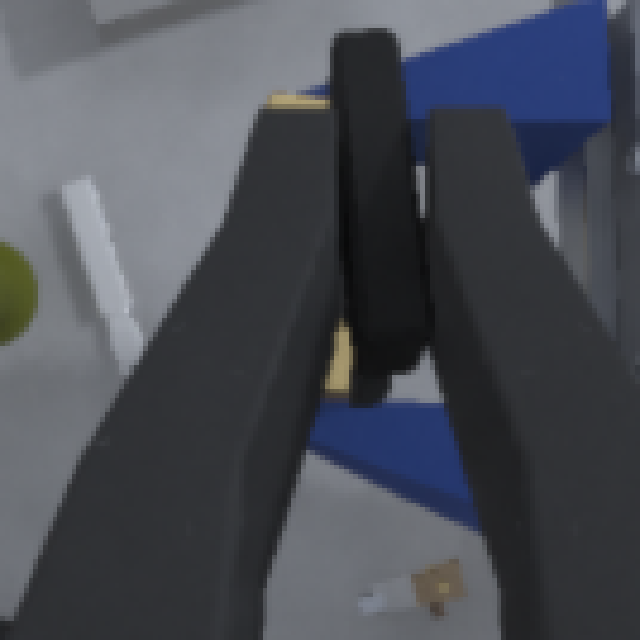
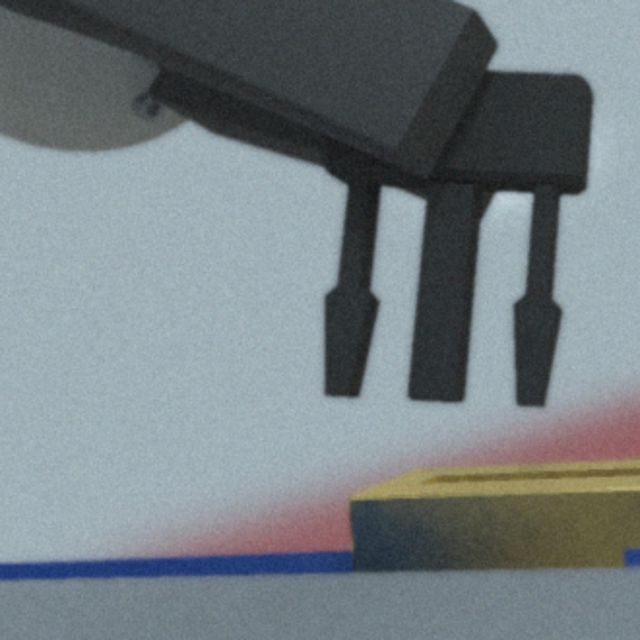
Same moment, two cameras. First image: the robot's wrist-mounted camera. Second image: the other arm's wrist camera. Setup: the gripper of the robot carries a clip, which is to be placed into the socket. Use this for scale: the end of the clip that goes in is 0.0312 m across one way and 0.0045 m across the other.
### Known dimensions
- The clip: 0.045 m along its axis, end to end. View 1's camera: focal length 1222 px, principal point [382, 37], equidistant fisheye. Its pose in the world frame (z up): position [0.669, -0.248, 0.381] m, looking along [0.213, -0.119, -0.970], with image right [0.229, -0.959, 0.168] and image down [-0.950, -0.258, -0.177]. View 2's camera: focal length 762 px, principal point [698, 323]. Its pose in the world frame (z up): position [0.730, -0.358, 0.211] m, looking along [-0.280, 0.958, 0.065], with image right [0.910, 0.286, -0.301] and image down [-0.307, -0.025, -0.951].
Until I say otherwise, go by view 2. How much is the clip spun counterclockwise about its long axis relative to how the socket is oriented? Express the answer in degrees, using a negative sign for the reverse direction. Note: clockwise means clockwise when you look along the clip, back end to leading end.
6.9
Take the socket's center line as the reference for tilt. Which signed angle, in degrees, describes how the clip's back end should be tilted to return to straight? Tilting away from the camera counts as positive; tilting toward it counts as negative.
-5.5°
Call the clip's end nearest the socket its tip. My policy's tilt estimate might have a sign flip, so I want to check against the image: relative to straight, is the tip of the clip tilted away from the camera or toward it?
The tip is tilted toward the camera.
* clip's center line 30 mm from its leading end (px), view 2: [456, 181]
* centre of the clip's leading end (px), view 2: [436, 402]
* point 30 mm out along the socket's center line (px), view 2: [524, 250]
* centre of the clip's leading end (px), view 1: [355, 307]
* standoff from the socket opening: 10.8 mm
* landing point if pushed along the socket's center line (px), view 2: [441, 484]
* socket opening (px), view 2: [539, 475]
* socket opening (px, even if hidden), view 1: [321, 239]
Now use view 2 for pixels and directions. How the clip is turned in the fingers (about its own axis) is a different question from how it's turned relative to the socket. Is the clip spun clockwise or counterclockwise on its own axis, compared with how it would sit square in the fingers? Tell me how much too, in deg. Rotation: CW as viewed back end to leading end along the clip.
counterclockwise, 6.0°
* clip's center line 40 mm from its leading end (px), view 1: [377, 191]
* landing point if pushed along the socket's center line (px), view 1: [340, 321]
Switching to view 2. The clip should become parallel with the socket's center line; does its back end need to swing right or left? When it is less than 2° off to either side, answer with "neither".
left
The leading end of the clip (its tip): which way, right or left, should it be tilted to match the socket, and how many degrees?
Right, 8.4°
